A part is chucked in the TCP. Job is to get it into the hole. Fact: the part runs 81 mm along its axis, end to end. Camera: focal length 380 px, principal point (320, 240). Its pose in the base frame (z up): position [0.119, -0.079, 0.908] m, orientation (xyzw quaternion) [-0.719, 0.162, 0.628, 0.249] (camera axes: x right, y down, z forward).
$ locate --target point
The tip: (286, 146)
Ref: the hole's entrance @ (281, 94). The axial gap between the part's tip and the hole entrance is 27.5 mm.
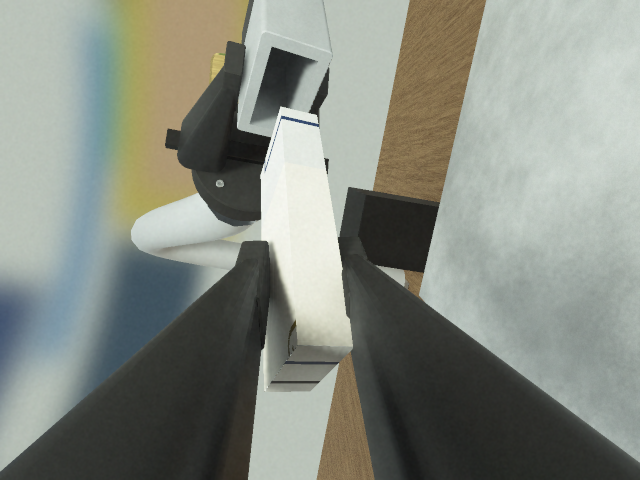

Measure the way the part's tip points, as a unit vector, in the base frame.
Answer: [-0.08, 0.98, 0.17]

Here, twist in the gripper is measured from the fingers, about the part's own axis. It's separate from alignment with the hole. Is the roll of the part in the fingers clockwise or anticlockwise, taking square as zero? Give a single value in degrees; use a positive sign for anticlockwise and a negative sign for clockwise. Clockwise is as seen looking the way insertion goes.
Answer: -18

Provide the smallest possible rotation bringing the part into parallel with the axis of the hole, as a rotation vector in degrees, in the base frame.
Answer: [-1, 1, -4]

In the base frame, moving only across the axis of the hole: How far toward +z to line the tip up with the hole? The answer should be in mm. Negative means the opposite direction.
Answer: +1.4

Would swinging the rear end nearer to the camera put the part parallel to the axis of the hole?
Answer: No

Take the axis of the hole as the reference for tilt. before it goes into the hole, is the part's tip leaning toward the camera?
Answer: no

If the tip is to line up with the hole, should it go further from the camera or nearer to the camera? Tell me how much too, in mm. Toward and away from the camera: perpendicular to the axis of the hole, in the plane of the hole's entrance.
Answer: Nearer, 1.7 mm

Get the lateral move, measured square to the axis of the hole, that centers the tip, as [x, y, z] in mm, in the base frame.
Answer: [1.5, -0.2, 1.4]

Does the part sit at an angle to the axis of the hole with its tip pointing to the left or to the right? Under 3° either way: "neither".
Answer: neither

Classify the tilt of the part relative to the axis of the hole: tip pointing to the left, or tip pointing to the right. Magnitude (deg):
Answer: Left, 1°

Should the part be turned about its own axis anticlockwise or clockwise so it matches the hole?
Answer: Clockwise
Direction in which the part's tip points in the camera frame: [-0.10, -0.79, 0.60]
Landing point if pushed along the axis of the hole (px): (284, 98)
